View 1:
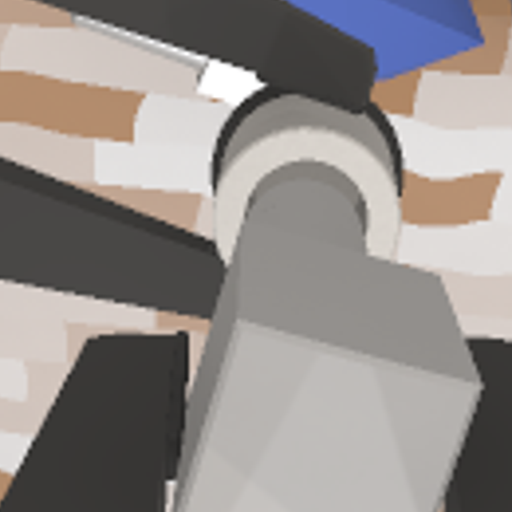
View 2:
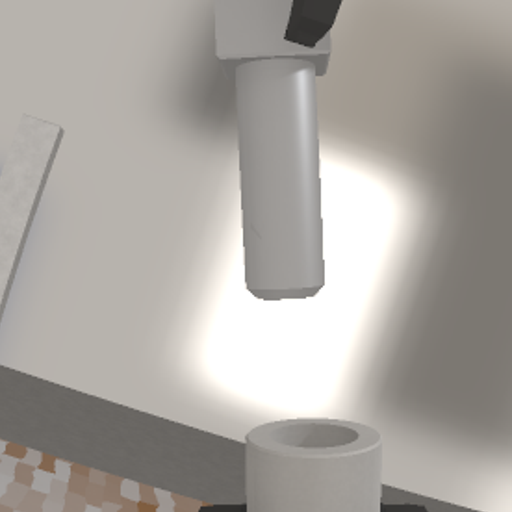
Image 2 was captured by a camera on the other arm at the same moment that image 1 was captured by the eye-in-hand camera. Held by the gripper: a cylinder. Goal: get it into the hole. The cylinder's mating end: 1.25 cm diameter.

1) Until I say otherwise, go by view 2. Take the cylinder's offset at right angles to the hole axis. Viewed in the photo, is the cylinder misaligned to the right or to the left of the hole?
Left
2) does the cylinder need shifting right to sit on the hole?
yes
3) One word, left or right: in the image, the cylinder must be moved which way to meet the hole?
right
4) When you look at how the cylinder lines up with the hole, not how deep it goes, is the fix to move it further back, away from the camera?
Yes
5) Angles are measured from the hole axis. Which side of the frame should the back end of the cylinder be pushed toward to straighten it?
Right
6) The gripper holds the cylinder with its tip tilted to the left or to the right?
The tip is tilted to the right.
